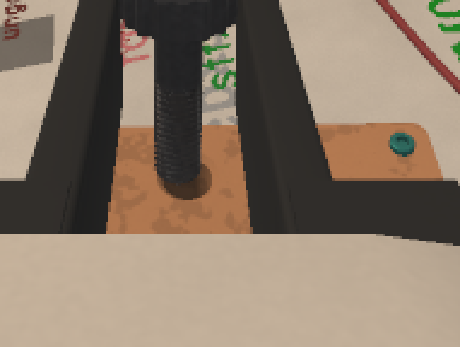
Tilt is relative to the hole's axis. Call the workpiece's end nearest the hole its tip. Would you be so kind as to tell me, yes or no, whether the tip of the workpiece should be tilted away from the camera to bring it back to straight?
Yes

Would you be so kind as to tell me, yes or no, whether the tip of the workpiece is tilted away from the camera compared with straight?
No

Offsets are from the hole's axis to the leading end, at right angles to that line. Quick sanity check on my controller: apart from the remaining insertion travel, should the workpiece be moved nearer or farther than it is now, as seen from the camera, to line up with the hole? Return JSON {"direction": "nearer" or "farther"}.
{"direction": "farther"}

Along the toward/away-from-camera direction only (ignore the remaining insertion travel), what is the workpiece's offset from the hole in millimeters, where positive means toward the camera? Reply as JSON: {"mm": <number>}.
{"mm": 2.8}

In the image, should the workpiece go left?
No

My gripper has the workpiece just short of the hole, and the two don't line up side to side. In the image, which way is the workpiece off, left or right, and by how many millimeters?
Left, 1.6 mm

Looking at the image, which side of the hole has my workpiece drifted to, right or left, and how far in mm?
Left, 1.6 mm
